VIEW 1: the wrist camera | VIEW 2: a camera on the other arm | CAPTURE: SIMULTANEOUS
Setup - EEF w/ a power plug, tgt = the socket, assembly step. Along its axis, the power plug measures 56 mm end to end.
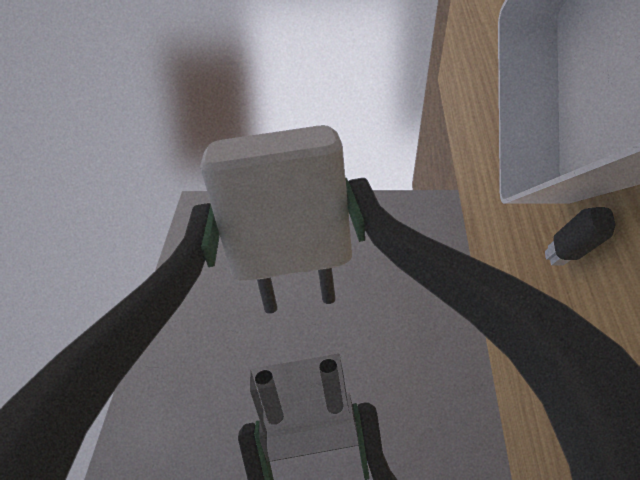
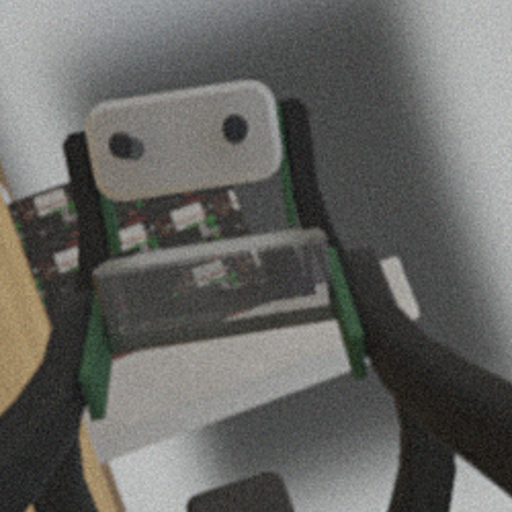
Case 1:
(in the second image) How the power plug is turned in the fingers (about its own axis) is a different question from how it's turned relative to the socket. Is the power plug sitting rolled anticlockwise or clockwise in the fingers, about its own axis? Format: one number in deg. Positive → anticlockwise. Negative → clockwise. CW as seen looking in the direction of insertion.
0

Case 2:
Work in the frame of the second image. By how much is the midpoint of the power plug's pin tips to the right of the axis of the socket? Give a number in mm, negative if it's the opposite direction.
-6.9

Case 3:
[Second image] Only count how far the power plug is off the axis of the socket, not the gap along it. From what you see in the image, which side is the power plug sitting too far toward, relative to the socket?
The left

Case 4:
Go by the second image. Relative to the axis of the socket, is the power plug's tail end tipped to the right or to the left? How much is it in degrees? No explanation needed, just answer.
1° left

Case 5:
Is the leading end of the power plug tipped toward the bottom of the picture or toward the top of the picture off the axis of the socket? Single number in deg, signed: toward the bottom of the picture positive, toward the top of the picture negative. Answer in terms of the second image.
-1

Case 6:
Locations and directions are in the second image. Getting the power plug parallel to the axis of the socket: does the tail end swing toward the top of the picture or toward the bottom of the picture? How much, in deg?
1° up

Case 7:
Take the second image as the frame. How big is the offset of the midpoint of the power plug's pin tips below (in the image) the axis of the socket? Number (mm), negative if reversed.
-20.4

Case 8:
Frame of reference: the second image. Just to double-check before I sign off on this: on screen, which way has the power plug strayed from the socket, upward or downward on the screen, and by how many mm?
Upward, 20.4 mm
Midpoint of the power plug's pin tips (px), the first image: (300, 305)
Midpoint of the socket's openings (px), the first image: (295, 371)
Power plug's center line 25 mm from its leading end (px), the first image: (288, 242)
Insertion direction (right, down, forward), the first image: [0.13, 0.83, 0.54]
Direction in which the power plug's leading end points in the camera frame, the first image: [0.11, 0.82, 0.56]
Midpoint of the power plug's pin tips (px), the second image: (178, 136)
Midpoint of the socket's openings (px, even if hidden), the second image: (221, 265)
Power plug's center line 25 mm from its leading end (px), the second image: (185, 142)
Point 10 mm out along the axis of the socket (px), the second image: (223, 258)
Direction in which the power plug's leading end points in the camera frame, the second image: [0.06, 0.23, -0.97]
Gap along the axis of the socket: 6.3 mm
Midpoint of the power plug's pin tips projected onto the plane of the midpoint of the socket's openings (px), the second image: (175, 135)
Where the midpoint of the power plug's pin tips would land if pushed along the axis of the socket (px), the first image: (303, 319)
